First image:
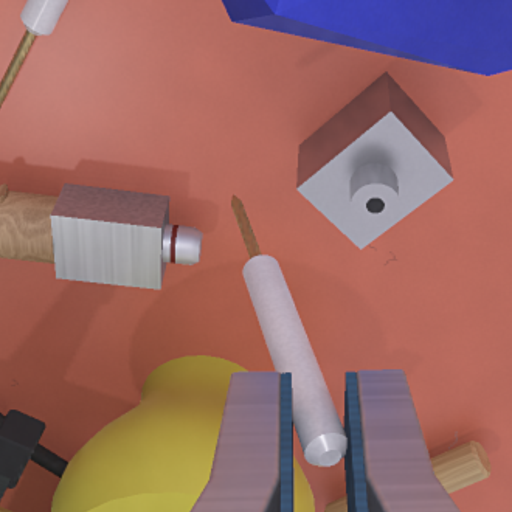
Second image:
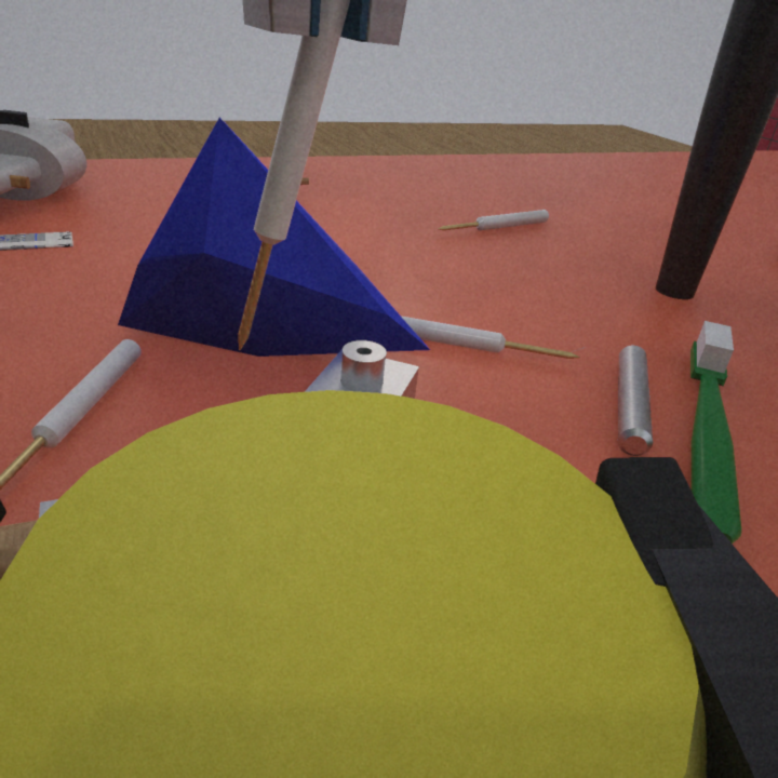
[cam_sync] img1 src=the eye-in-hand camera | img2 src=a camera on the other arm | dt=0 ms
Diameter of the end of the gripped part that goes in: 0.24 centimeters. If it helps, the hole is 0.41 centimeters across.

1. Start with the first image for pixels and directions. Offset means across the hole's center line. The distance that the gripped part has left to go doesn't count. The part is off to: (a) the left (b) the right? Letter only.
a
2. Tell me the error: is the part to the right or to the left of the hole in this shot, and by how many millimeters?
To the left, 31.0 millimeters
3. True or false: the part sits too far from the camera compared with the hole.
False
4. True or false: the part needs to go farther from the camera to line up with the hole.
True
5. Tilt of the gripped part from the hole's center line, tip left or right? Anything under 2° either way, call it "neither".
left
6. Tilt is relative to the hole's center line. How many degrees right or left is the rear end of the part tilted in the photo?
15° right.
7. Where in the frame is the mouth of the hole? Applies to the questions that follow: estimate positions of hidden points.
(375, 205)
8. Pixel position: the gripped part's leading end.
(233, 195)
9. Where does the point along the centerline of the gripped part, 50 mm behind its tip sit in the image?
(286, 340)
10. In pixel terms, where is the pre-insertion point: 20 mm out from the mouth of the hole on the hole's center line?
(379, 257)
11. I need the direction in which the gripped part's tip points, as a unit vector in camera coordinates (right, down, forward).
[-0.29, -0.65, 0.70]
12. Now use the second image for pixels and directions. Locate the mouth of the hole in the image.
(364, 351)
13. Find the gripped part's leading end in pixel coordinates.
(239, 349)
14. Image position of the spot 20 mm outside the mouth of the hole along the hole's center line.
(370, 277)
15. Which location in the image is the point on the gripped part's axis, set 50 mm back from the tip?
(295, 134)
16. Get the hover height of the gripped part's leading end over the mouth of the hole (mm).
3.6 mm
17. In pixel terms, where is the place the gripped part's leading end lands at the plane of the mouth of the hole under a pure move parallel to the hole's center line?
(240, 363)
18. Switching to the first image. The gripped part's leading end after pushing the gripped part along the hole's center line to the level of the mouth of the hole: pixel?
(234, 186)
